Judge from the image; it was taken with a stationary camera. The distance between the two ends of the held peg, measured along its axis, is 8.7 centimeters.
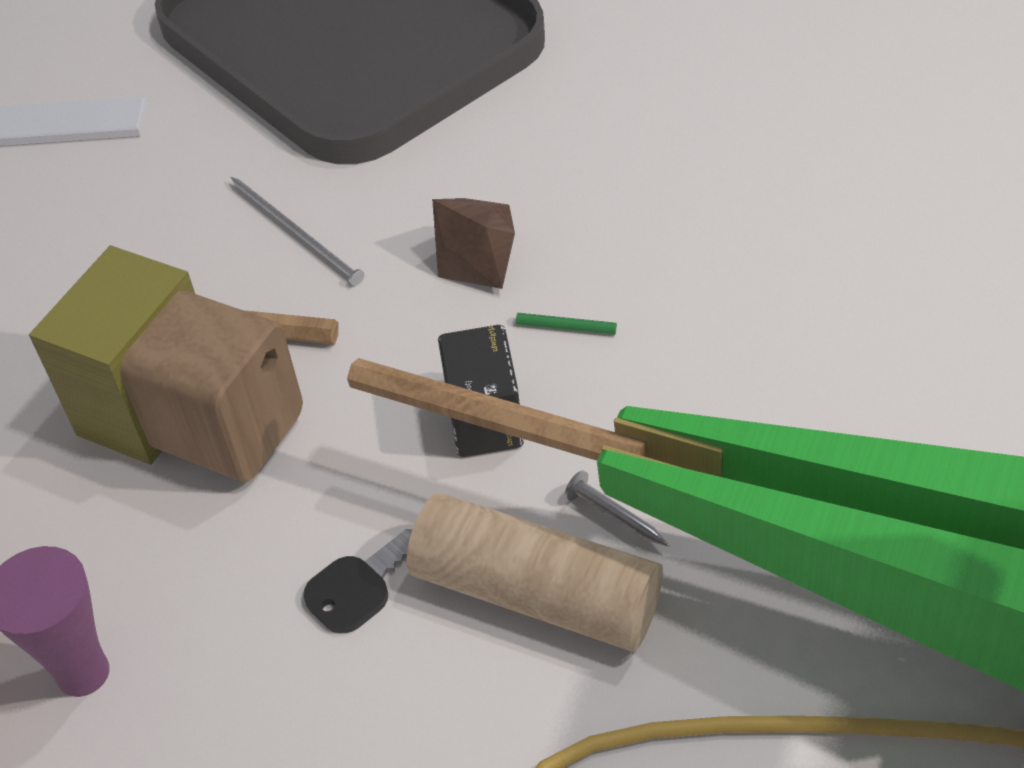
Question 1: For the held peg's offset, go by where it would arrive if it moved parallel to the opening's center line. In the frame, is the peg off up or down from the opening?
up
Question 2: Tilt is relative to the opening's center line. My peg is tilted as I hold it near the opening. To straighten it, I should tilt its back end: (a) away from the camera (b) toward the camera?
b
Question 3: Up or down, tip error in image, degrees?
Down 3°
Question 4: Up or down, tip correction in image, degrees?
Up 3°
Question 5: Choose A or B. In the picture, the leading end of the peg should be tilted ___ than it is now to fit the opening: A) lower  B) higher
B
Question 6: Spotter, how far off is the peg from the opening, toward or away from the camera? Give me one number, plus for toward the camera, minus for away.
+4.9 mm
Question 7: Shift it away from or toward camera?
Away
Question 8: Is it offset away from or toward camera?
Toward
